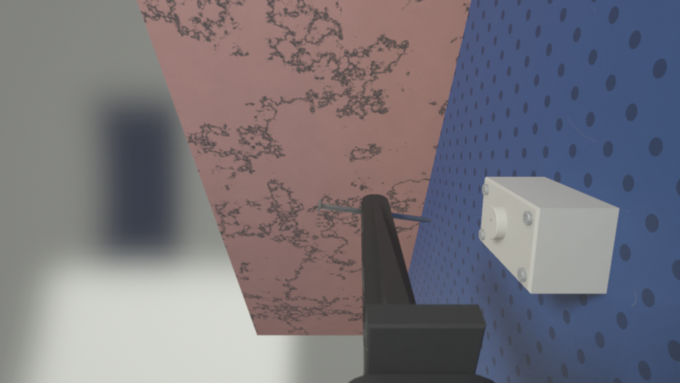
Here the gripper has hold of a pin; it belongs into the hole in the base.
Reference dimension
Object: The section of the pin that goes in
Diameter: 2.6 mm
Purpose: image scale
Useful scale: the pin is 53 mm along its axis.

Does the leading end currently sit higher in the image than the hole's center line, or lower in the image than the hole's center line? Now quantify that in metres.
Higher, 0.0006 m
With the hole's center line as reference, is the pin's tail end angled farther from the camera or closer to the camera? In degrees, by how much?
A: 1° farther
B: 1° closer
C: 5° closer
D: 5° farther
C
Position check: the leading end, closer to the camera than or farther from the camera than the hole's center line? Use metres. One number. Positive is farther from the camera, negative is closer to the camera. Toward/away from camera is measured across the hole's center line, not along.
-0.0013
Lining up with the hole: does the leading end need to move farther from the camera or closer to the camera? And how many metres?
Farther, 0.0013 m
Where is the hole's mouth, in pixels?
(490, 222)
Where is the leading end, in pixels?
(433, 220)
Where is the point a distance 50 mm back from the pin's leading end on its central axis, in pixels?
(325, 206)
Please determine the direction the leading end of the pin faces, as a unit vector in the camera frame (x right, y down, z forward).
[0.99, 0.13, 0.08]
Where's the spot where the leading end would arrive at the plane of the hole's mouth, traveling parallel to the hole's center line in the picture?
(491, 220)
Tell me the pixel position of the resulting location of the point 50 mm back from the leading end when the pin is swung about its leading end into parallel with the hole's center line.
(324, 220)
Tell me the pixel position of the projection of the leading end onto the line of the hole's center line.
(432, 222)
